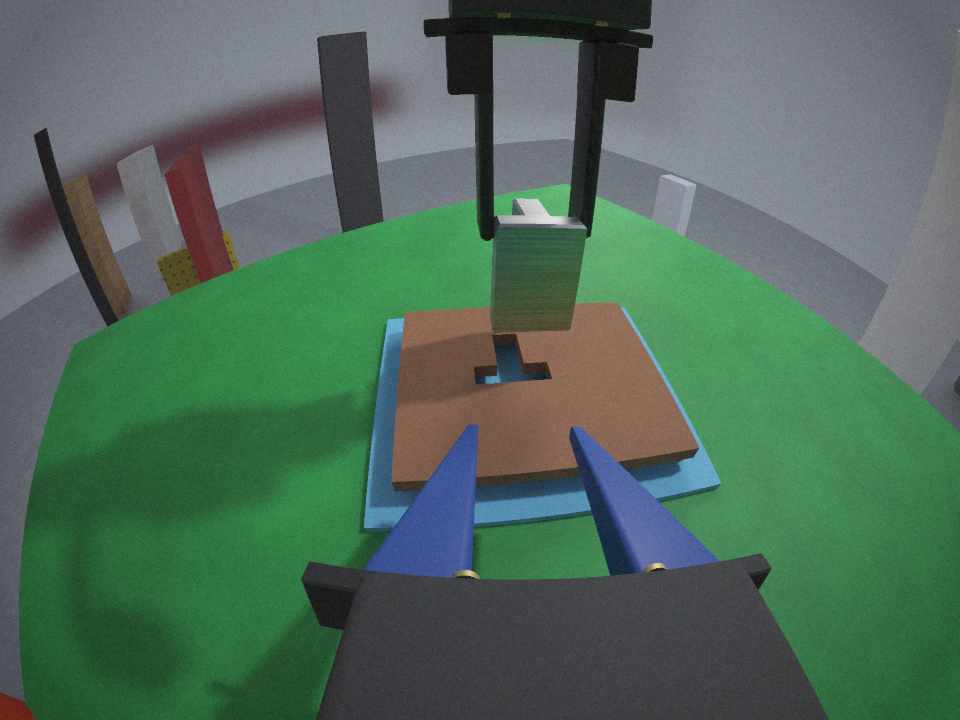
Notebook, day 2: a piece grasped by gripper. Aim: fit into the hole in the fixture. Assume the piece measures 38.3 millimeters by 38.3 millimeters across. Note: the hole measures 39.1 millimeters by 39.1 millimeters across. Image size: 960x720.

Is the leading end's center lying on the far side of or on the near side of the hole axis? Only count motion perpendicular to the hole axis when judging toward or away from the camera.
far side
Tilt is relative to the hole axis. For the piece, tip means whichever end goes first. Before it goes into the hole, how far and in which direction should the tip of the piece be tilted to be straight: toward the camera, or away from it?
2° away from the camera
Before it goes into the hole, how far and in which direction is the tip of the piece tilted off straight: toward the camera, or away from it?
2° toward the camera
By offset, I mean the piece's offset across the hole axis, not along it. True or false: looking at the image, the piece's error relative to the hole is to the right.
True
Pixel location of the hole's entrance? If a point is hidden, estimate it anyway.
[509, 356]
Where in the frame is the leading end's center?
[525, 311]
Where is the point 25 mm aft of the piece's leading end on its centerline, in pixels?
[529, 268]
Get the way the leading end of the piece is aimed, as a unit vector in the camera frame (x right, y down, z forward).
[-0.02, 0.77, 0.64]
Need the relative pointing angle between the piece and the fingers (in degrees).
3
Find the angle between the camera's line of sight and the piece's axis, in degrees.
58
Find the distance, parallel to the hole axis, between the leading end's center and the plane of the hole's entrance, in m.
0.0229 m
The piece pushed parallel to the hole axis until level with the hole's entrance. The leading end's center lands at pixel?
[522, 345]
